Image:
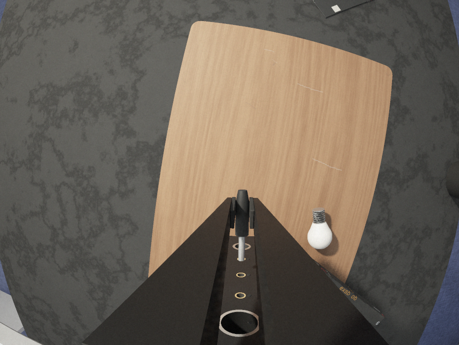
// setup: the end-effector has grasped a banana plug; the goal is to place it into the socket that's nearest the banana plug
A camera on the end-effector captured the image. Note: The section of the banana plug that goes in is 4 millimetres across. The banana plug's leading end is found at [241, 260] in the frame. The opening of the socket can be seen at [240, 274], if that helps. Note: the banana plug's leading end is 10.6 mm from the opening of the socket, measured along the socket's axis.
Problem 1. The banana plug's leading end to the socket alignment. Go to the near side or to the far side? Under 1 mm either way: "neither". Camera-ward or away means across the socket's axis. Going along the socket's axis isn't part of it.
neither
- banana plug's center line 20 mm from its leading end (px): [241, 231]
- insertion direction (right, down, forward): [-0.01, 0.99, 0.11]
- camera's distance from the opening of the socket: 16.8 cm
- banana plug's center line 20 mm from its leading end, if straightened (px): [242, 231]
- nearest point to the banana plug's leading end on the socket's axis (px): [241, 260]
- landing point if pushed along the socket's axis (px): [240, 274]
